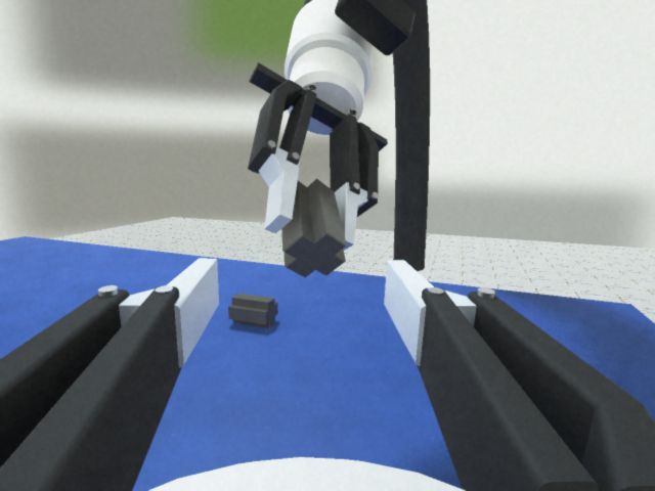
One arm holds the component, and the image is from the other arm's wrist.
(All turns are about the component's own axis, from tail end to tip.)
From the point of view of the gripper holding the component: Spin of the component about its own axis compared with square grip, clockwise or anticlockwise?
Anticlockwise

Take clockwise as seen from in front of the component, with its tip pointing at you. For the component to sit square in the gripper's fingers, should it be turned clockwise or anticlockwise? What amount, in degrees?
12° anticlockwise

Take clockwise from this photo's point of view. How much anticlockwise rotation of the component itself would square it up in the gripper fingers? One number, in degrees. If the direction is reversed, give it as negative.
12

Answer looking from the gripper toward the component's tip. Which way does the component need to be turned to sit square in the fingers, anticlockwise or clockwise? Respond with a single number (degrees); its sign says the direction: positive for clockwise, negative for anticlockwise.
12
